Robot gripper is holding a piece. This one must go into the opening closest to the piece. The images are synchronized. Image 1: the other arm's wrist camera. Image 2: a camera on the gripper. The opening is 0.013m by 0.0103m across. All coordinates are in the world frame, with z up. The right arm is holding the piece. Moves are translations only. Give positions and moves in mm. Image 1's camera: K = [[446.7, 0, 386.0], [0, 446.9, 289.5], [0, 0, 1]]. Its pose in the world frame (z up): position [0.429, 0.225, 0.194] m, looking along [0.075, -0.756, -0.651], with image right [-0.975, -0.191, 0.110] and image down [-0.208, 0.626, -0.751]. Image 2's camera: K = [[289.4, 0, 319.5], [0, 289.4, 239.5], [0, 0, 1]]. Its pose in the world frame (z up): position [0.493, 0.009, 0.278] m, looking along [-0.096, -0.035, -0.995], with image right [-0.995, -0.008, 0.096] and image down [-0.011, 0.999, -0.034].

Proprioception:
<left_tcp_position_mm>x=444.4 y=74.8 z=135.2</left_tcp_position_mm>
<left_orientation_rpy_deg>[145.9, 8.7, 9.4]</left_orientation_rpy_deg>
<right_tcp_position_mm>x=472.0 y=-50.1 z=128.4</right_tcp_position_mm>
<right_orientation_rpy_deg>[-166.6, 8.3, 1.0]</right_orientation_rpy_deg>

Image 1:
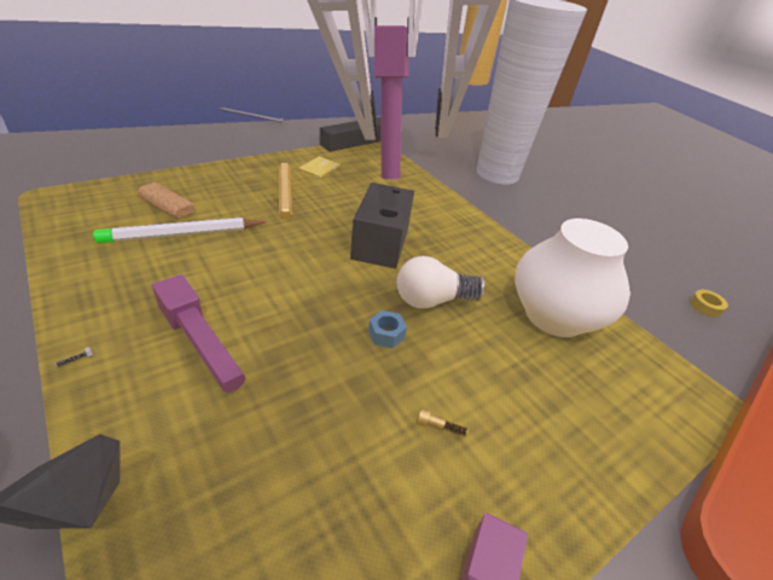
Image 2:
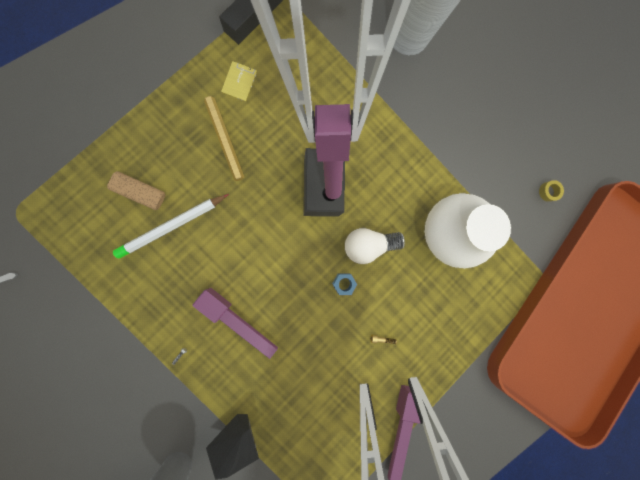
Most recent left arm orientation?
[145.9, 8.7, 9.4]
